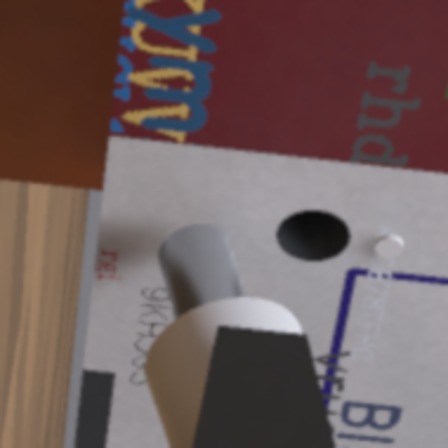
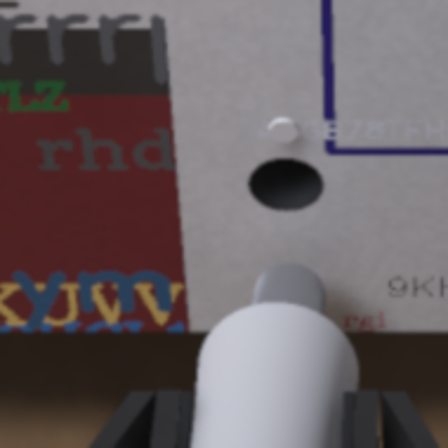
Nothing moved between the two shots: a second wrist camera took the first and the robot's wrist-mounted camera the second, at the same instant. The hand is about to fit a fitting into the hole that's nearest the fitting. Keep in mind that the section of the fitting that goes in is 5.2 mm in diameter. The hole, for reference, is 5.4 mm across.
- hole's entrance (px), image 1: (313, 235)
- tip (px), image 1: (193, 248)
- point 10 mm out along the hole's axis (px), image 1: (309, 344)
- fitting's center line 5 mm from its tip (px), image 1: (208, 301)
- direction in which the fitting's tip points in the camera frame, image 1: [-0.27, -0.56, 0.78]
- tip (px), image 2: (290, 292)
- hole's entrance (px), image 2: (286, 184)
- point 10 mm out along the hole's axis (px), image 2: (279, 293)
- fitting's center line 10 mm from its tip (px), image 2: (278, 373)
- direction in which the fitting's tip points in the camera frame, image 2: [0.03, -0.33, 0.94]
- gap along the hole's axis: 2.3 mm
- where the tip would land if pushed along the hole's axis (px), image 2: (291, 267)
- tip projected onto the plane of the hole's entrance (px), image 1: (195, 224)
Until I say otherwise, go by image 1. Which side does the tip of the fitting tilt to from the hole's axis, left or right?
left
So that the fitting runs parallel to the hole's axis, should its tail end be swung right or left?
left
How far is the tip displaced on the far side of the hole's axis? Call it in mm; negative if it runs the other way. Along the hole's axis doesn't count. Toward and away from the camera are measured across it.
-0.4
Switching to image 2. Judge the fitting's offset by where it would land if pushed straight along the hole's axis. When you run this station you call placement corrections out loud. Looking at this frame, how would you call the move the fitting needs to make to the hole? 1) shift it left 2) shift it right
1
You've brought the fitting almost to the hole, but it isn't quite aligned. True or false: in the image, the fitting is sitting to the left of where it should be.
False
